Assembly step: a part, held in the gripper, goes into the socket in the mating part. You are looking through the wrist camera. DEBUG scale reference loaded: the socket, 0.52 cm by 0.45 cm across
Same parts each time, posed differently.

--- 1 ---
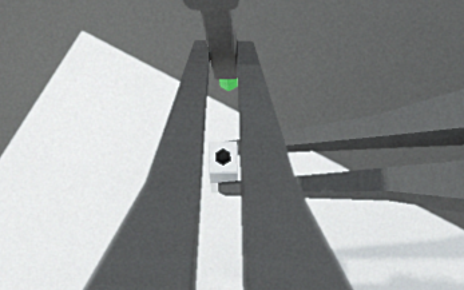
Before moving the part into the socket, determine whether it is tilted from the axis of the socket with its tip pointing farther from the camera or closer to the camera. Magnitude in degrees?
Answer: 0°
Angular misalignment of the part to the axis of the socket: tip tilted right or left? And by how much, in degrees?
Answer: 3° right
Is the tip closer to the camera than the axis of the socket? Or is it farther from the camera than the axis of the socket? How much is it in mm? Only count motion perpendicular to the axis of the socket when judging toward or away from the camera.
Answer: 2 mm farther
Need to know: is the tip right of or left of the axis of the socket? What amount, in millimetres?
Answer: 2 mm right

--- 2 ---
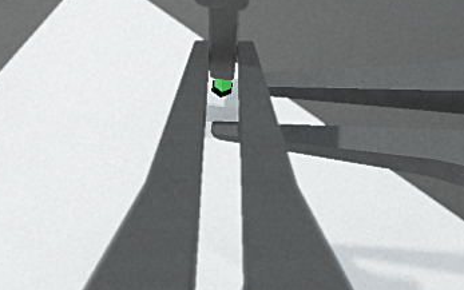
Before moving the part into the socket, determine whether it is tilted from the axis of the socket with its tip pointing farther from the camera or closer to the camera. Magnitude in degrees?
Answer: 0°
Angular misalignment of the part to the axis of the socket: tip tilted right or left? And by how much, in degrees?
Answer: 0°
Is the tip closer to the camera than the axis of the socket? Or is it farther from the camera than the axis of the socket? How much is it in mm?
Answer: 0 mm
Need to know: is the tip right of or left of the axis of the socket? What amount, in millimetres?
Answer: 0 mm

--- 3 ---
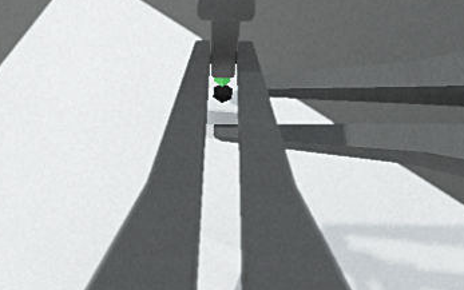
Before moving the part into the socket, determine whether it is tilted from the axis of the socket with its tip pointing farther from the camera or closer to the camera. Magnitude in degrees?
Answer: 3° farther
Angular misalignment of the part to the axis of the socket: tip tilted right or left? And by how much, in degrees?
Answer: 0°
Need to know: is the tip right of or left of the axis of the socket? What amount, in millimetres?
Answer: 0 mm

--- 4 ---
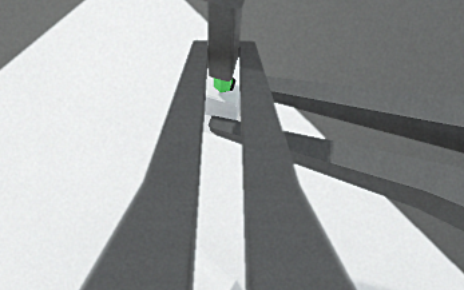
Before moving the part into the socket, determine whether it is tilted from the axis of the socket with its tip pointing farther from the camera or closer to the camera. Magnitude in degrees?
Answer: 0°
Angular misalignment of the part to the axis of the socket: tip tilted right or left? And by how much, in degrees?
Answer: 0°
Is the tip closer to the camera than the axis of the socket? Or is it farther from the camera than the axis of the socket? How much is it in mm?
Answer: 2 mm closer
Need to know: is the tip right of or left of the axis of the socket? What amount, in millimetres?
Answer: 1 mm left

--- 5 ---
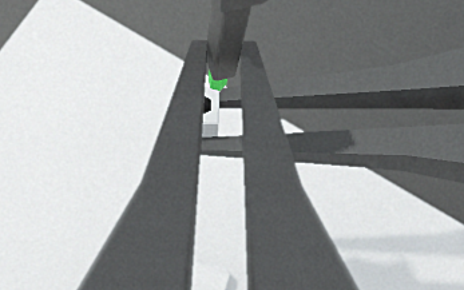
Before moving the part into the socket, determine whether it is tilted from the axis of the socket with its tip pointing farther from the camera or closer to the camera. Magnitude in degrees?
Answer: 0°
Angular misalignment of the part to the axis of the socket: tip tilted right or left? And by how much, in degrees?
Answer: 2° left
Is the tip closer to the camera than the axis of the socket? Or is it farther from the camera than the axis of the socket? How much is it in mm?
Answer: 2 mm farther
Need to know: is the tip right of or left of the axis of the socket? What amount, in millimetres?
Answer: 3 mm right

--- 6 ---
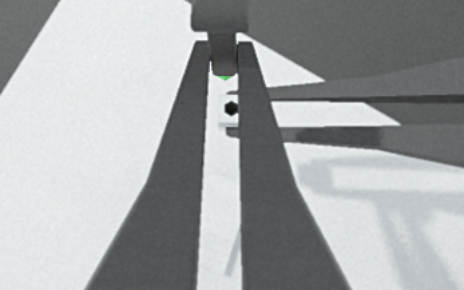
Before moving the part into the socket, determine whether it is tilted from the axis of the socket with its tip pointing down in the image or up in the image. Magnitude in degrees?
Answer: 3° down
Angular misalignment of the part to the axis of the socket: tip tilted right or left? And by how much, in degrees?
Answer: 1° right
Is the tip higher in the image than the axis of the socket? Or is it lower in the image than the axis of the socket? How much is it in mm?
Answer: 1 mm lower
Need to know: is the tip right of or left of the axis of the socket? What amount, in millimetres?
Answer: 3 mm left

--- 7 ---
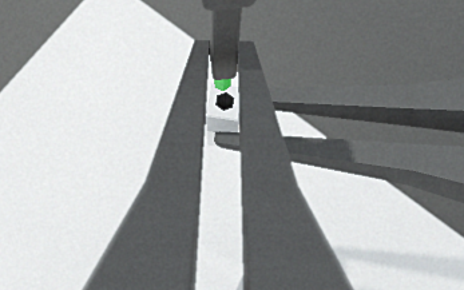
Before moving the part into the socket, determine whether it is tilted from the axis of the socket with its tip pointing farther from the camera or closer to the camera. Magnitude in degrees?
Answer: 0°
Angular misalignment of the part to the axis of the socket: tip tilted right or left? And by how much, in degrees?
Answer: 0°
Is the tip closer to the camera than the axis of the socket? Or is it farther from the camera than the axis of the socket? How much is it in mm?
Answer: 4 mm closer
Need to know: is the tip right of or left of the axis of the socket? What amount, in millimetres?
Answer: 1 mm left

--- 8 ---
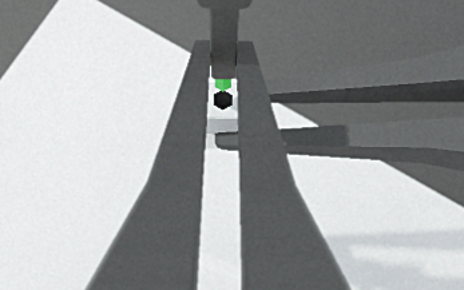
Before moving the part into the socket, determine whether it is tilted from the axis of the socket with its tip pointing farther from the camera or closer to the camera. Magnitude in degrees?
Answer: 0°
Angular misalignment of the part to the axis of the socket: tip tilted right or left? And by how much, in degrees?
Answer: 0°
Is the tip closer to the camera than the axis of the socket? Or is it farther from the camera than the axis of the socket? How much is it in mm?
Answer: 0 mm
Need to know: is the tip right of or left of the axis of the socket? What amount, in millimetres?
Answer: 0 mm
